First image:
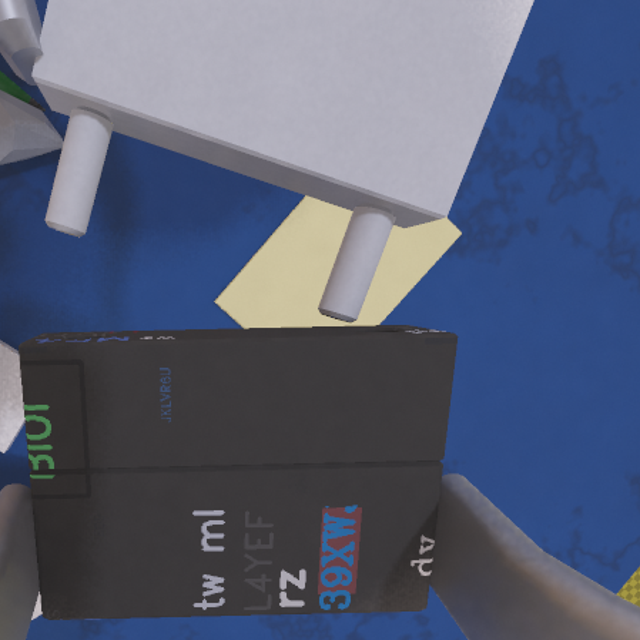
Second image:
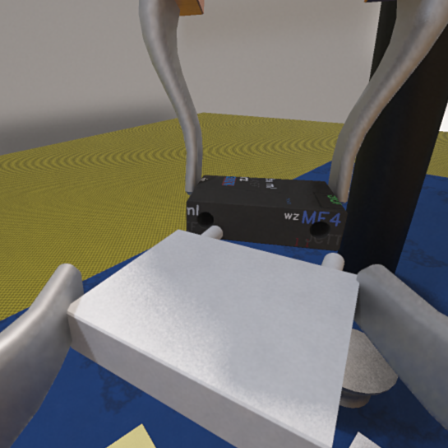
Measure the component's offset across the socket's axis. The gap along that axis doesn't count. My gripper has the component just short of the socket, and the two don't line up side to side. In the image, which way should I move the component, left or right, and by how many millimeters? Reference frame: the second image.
Left, 2.9 mm
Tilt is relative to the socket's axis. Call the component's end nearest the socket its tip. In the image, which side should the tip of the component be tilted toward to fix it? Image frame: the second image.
Left
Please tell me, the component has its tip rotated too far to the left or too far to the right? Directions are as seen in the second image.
Too far to the right.
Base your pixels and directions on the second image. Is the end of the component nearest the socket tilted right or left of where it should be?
right
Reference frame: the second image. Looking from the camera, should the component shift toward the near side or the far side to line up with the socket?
Near side
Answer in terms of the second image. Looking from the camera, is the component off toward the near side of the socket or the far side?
Far side
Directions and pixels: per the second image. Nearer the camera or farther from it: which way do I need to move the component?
Nearer the camera.
